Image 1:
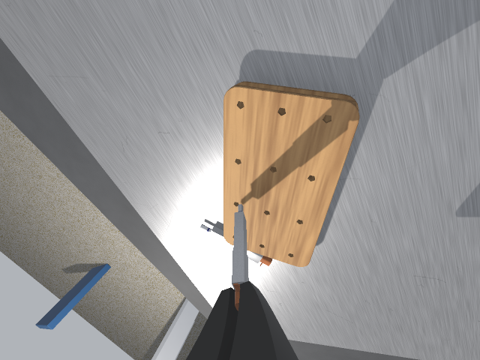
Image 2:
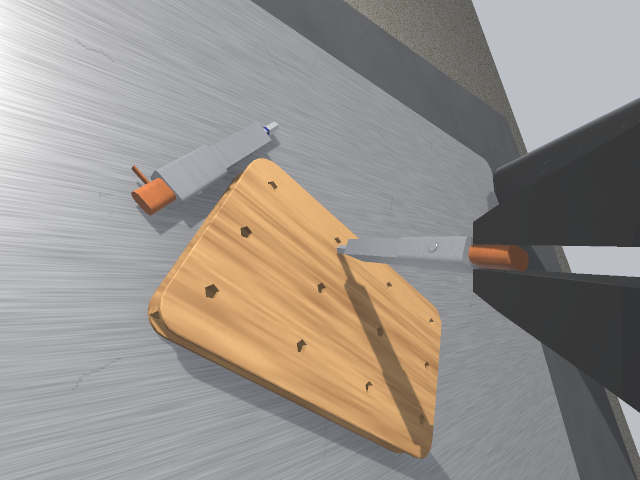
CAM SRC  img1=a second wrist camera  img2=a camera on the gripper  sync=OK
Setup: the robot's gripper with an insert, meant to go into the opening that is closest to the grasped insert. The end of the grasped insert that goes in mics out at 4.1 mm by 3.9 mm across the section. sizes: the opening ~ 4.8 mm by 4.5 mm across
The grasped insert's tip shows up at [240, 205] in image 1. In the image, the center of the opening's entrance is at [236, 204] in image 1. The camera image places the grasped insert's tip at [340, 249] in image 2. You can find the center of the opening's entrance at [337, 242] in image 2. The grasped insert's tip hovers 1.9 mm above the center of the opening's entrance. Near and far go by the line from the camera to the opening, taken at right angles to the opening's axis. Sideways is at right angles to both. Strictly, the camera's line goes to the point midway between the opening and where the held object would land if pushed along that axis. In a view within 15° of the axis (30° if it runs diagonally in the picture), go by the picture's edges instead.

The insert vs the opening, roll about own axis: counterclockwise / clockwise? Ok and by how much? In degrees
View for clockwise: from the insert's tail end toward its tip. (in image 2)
Hard to tell from this view: probably between 2.0° clockwise and 37.0° counterclockwise. A closer look or another angle would help.

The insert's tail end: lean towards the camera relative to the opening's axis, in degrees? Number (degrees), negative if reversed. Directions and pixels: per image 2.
+16.5

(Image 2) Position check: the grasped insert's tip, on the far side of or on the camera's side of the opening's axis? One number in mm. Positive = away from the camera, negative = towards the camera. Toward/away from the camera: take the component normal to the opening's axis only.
-2

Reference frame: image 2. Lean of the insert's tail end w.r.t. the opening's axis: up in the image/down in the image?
Down

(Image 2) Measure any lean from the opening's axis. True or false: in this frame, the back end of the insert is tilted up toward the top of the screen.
False
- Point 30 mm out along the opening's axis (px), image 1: [220, 231]
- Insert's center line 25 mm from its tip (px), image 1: [240, 230]
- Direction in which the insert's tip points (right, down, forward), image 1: [0.00, -0.59, 0.81]
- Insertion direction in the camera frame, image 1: [0.35, -0.53, 0.77]
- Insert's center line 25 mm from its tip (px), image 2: [377, 251]
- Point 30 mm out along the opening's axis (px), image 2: [391, 220]
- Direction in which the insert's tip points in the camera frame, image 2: [-0.50, 0.00, 0.87]
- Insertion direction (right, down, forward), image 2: [-0.65, 0.28, 0.71]
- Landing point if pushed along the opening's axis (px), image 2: [337, 250]
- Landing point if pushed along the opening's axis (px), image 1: [241, 204]
